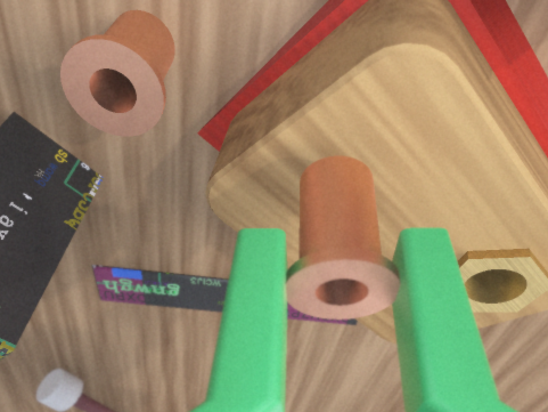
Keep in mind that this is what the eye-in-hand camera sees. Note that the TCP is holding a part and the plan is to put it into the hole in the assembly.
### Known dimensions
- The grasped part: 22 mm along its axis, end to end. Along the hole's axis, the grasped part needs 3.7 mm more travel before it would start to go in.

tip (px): x=336, y=183
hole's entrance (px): x=494, y=287
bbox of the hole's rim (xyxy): [463, 269, 527, 303]
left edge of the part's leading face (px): x=300, y=189
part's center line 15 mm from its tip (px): x=339, y=252
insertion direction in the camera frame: [0.14, -0.80, 0.59]
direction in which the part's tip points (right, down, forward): [0.00, -0.84, 0.54]
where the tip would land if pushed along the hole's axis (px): x=338, y=169
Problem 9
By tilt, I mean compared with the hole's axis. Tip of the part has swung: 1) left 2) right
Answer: 1
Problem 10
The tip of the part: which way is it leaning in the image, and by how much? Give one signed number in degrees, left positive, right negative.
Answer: 7°
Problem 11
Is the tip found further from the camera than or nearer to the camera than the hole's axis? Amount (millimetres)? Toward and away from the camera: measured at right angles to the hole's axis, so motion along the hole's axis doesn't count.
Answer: nearer, 37.8 mm
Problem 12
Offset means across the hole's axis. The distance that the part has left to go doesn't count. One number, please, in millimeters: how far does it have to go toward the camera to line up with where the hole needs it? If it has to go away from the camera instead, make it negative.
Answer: -37.8 mm
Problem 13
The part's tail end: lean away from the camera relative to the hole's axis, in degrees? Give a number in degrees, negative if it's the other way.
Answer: +5
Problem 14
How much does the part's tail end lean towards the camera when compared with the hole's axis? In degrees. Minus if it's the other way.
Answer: -5
